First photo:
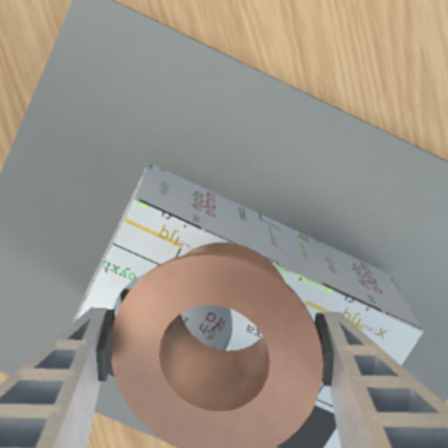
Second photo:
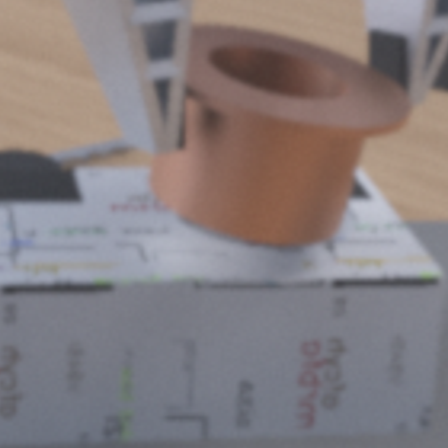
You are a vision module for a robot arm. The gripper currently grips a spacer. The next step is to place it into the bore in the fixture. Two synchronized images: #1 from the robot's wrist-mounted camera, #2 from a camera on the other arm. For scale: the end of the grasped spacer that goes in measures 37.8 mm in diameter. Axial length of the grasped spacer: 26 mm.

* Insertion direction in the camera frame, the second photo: [-0.03, 0.96, 0.29]
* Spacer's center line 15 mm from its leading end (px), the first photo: (219, 333)
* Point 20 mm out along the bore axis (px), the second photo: (270, 118)
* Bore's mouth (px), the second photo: (264, 210)
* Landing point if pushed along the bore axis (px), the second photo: (241, 249)
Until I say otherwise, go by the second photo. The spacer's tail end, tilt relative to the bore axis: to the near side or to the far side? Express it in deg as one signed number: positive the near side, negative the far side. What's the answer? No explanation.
1
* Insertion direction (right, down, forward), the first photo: [0.03, -0.22, 0.98]
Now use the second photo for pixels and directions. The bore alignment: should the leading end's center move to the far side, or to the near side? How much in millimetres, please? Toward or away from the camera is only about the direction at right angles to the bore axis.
21 mm to the far side
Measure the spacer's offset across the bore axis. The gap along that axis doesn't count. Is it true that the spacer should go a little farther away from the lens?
Yes
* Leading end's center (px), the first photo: (225, 306)
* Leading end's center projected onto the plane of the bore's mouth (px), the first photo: (224, 285)
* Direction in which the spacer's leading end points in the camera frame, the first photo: [0.15, -0.10, 0.98]
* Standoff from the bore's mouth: 10 mm
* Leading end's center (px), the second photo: (244, 199)
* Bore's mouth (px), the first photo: (171, 324)
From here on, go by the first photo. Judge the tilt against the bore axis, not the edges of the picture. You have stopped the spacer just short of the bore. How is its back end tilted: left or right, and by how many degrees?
Left, 7°
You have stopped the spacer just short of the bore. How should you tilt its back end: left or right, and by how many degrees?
Right, 7°
